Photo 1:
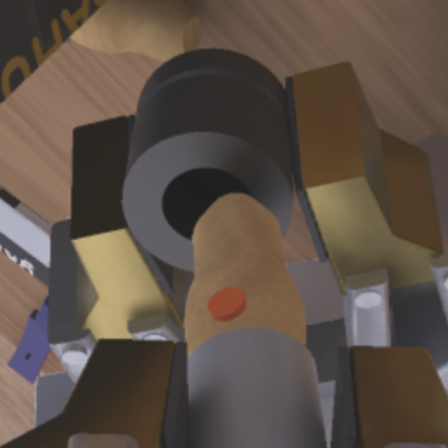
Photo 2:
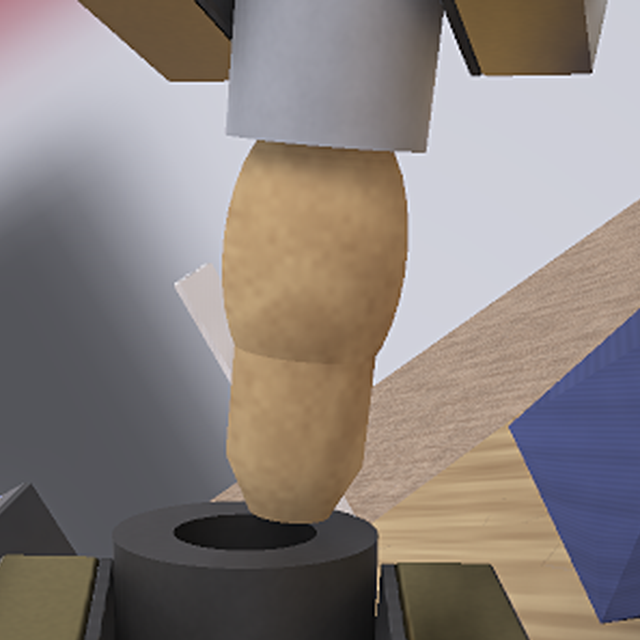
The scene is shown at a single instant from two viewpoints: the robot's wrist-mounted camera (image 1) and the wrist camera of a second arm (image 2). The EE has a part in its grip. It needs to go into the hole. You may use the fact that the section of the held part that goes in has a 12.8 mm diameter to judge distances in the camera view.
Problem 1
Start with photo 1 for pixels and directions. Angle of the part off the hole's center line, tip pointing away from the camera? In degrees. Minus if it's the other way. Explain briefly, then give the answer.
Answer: If it were straight, the part would be seen about 37° from end-on
It's seen about 38° from end-on
Its rear end leans 38 - 37 = 1° farther from the camera, so its tip points closer to the camera
=> -1
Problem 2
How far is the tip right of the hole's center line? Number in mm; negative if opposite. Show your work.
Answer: Tip at [235, 214], hole at [207, 206]
Gap along the axis ≈ 2.2 mm
Pushed straight in, it lands at [236, 205]
Its miss has a component of 28.1 px right
Scale that way ≈ 6.72 px/mm
Offset = 28.1 / 6.72 = 4.2 mm
=> 4.2
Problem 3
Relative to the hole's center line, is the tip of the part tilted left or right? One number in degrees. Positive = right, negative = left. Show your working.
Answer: Tip at [235, 214]
30 mm back along its center line: [248, 360]
If it were straight, that would be at [227, 357]
The difference has a component of 21.3 px right
At about 7.68 px/mm, that's 21.3 / 7.68 = 2.8 mm
Its rear end leans asin(2.8 / 30) = 5° that way, so its tip points left
=> -5
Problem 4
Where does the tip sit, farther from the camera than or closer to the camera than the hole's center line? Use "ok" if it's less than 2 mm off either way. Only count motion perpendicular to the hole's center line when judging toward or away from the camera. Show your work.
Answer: Photo 1: tip at [235, 214], hole at [207, 206]
Photo 2: tip at [289, 511], hole at [245, 531]
Let g be the gap along the axis, d the offset away from photo 1's camera, and s the offset to the right in photo 1
s ≈ 4.2 mm
In photo 1 it looks 0.7 mm out along the axis: 0.6 g + 0.8 d - 0.02 s = 0.7
In photo 2 it looks 1.9 mm out along the axis: 0.97 g - 0.24 d - 0.09 s = 1.9
Solving: g = 2.2 mm, d = -0.7 mm
=> ok
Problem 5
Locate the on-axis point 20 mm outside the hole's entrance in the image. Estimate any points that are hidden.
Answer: [200, 296]
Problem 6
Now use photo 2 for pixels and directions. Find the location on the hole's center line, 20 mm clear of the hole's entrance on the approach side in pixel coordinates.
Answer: [245, 318]
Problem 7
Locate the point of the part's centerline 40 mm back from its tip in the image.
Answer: [334, 52]
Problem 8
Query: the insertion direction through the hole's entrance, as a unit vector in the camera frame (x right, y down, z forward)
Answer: [0.00, 0.94, 0.33]
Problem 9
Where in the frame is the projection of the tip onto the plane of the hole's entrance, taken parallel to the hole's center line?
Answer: [288, 533]
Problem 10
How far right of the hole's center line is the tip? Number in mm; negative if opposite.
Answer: 4.2
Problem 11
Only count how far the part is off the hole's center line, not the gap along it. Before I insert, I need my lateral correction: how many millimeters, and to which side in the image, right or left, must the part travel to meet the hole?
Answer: 4.2 mm, left
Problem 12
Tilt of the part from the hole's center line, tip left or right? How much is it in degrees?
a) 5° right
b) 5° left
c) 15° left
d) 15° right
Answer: b
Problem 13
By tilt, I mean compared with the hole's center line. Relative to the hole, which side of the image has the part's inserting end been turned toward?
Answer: Left
